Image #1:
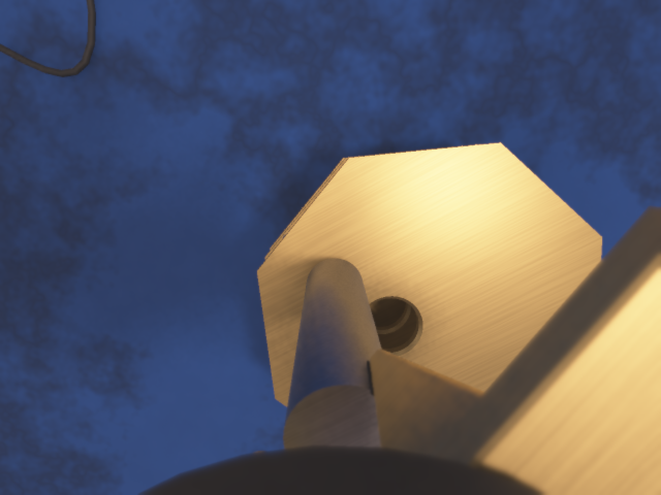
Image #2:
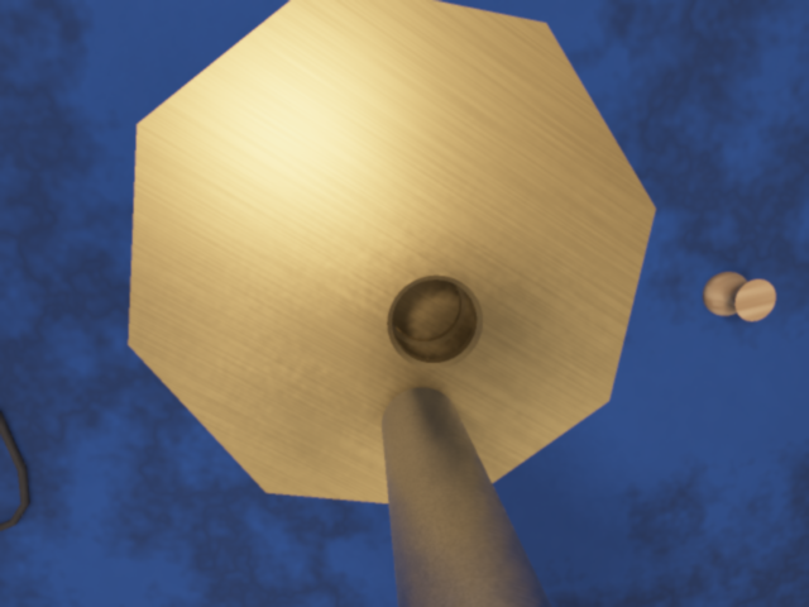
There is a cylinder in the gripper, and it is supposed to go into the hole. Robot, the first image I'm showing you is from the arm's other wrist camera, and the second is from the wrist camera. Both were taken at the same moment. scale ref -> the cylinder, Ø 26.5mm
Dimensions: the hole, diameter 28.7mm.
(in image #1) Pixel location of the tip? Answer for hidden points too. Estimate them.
(334, 285)

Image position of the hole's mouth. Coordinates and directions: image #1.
(390, 327)

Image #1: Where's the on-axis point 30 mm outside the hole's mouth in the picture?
(402, 357)

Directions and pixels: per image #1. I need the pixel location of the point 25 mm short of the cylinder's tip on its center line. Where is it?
(335, 305)

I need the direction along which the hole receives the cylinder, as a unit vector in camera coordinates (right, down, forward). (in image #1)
[-0.02, -0.22, 0.98]

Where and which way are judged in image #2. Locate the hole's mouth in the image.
(435, 323)

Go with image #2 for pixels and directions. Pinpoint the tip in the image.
(420, 424)

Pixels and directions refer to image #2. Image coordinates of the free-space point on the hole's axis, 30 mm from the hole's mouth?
(451, 349)

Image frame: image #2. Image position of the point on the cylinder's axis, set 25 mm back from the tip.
(431, 463)

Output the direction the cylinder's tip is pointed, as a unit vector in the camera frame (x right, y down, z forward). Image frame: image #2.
[-0.09, -0.19, 0.98]

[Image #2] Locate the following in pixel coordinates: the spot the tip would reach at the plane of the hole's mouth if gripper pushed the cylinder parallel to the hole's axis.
(419, 421)

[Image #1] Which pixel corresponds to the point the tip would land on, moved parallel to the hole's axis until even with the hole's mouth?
(334, 284)

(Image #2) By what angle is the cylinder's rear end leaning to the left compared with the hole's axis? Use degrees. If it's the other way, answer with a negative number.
-1

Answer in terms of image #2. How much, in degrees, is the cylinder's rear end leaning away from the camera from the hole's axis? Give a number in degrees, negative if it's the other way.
0

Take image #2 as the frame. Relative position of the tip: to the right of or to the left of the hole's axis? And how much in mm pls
16 mm left

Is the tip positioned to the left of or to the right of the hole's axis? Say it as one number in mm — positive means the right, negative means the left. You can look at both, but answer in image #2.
-16

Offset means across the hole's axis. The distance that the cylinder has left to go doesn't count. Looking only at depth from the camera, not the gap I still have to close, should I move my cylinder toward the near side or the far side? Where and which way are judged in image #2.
Toward the near side.

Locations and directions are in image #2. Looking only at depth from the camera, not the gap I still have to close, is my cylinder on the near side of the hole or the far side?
It's on the far side.
